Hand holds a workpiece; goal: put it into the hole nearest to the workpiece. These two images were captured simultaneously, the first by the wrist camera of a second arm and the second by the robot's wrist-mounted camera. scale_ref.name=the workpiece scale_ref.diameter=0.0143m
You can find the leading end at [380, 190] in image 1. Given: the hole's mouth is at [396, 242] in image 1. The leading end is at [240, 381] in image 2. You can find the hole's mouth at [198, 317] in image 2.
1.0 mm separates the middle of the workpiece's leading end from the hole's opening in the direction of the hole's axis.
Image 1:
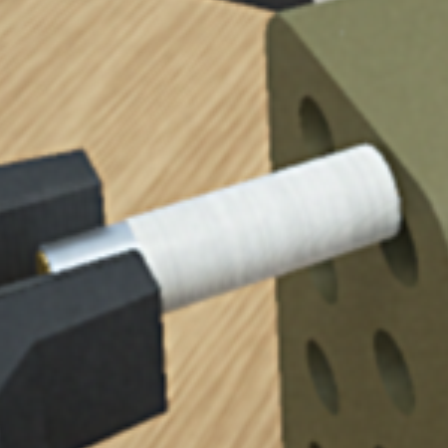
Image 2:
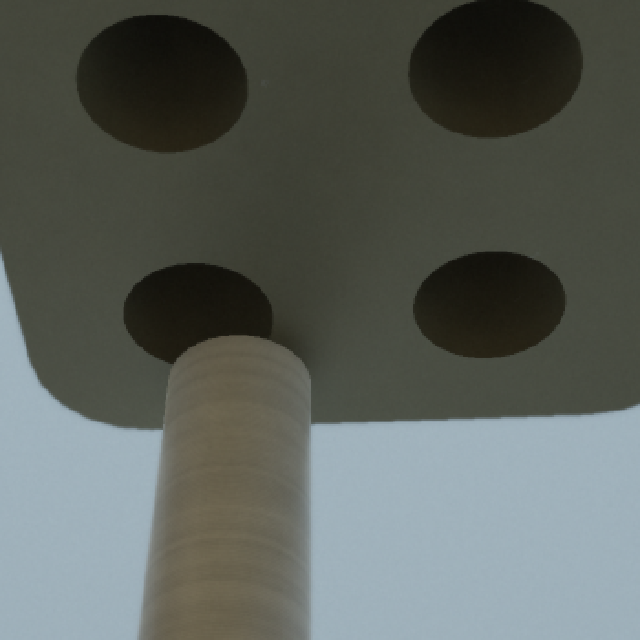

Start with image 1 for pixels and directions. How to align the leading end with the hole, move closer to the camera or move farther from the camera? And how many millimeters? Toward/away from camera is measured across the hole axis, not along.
3.4 mm farther
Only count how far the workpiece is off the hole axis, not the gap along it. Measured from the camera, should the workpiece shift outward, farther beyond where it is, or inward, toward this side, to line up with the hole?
Outward
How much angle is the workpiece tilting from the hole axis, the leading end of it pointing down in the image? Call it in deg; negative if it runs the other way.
0.3
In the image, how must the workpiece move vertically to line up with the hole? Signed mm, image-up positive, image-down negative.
-8.2 mm
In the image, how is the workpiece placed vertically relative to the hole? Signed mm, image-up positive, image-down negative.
+8.2 mm
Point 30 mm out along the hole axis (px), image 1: [210, 307]
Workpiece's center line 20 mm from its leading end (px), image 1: [256, 230]
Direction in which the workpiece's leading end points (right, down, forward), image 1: [0.86, -0.24, 0.45]
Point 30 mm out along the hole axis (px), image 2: [165, 625]
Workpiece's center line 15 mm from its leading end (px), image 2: [231, 519]
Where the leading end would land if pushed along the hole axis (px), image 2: [240, 372]
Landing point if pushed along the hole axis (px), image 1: [386, 188]
